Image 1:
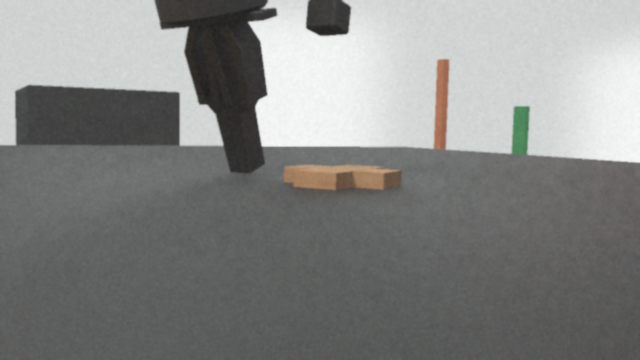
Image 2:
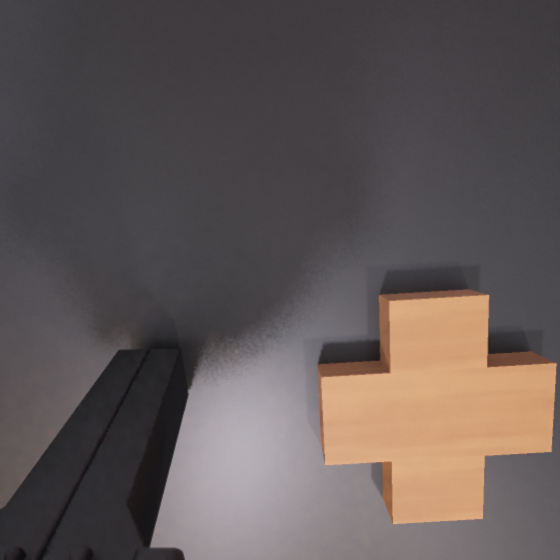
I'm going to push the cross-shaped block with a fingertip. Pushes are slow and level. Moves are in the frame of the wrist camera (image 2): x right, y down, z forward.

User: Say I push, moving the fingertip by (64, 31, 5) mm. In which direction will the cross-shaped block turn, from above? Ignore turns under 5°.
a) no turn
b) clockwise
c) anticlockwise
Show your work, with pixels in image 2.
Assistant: The push goes from (154, 373) to (348, 462).
In image 2, it goes mostly right.
The center of mass is at (431, 406).
The push's line passes below the center of mass.
Pushing right, below the center of mass, turns it counterclockwise.
Answer: c
